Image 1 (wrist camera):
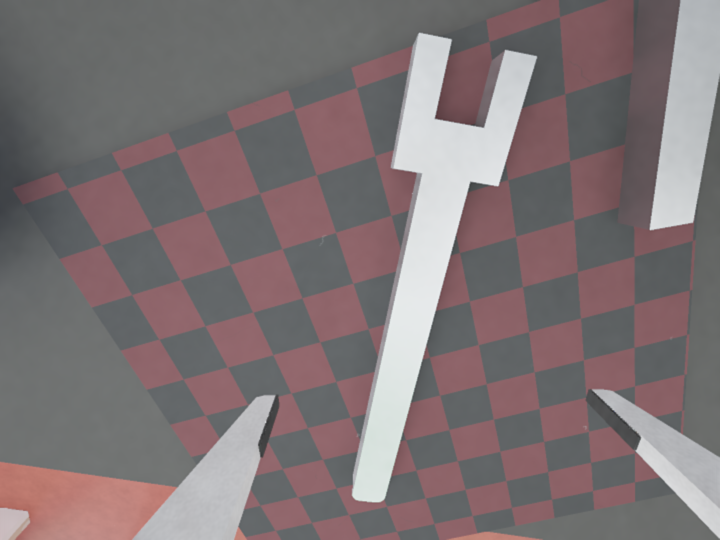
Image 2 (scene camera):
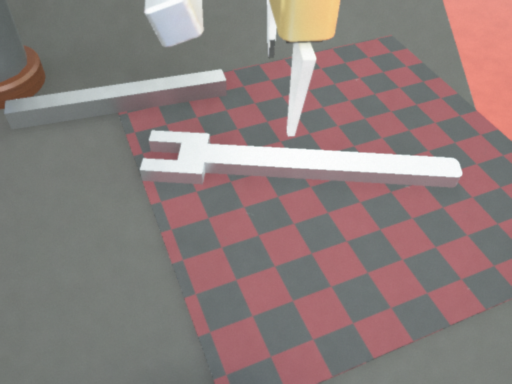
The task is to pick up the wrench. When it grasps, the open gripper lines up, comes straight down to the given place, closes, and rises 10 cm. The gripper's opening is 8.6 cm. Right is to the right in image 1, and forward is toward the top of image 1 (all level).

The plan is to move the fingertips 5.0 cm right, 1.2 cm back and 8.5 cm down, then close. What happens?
A finger hits the wrench on the way in.

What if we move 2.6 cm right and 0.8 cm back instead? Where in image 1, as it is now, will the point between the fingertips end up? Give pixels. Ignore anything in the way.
(520, 418)

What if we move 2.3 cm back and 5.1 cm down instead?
(403, 356)

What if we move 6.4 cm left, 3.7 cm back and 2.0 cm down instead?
(246, 438)

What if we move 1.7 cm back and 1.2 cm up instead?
(438, 482)
